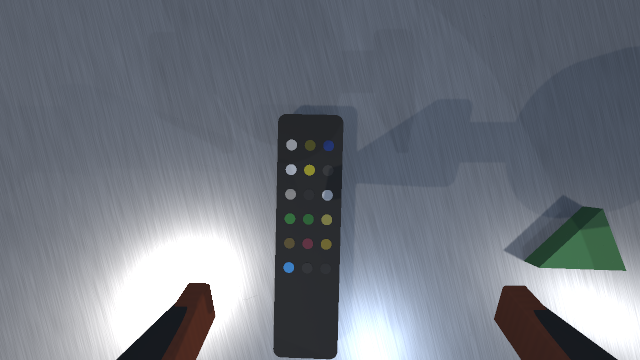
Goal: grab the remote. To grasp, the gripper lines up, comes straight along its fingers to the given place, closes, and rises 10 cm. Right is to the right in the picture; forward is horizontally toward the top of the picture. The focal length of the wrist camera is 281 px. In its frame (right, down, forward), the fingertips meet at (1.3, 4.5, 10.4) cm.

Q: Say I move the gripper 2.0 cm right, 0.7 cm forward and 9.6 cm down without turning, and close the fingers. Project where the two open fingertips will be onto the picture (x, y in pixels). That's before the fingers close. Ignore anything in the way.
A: (295, 231) and (444, 231)

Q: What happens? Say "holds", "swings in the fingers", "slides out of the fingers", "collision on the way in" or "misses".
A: collision on the way in

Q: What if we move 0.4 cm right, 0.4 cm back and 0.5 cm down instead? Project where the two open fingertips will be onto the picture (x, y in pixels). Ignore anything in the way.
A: (230, 303) and (500, 305)

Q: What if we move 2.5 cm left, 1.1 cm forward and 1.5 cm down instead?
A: (169, 258) and (415, 259)

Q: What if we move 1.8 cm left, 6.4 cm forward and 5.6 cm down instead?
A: (221, 145) and (406, 144)

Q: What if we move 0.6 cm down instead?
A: (219, 293) and (488, 296)

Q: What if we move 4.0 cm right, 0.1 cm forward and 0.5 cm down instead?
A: (321, 293) and (597, 295)

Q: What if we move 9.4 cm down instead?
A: (266, 240) and (416, 241)

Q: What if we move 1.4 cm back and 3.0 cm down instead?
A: (238, 302) and (459, 304)
